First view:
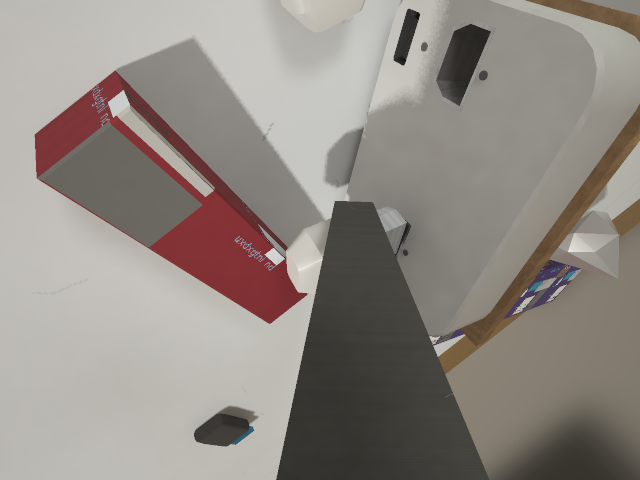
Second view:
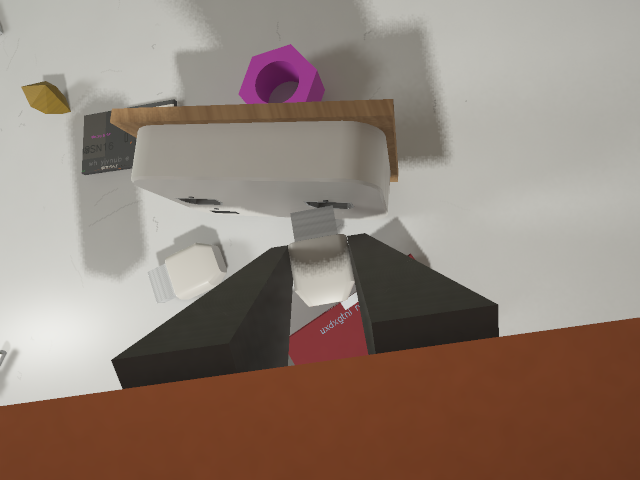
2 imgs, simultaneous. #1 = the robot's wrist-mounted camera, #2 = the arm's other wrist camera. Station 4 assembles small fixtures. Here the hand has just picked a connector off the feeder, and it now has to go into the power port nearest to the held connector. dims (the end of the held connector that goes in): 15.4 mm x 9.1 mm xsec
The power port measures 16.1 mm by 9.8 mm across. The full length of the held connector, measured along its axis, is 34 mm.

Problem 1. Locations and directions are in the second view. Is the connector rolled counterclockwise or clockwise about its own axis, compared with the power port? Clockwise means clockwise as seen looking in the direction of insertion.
Clockwise
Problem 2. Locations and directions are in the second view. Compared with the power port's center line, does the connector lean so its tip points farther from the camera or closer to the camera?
Farther
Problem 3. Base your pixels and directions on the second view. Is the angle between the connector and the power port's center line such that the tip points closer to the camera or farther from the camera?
Farther
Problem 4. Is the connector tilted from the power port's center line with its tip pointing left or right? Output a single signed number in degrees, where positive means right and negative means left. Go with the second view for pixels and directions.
-14
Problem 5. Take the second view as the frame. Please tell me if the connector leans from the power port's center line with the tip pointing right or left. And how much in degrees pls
14° left
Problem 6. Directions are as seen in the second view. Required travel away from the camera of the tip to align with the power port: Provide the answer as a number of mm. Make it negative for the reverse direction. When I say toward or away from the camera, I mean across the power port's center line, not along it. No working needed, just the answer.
0.6
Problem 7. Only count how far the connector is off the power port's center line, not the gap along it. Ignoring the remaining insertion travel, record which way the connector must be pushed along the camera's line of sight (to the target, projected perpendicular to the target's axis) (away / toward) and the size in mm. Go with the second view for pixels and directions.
Away, 0.6 mm
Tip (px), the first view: [393, 227]
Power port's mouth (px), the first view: [391, 236]
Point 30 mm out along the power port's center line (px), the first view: [308, 256]
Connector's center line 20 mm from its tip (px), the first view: [335, 253]
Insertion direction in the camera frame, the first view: [0.86, -0.19, 0.48]
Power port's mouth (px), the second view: [330, 205]
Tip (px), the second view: [312, 212]
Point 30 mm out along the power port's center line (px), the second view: [323, 287]
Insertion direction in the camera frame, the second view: [0.08, -0.99, 0.12]
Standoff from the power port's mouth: 3.1 mm
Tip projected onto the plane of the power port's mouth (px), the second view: [313, 203]
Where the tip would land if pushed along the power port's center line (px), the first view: [400, 226]
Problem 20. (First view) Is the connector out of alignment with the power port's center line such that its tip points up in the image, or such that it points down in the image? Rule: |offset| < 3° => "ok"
Up
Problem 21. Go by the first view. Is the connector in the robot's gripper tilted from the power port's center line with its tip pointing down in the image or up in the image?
Up
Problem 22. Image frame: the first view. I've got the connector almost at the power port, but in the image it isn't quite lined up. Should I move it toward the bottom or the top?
bottom
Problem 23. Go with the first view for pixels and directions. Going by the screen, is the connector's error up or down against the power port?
The error is up on the screen.
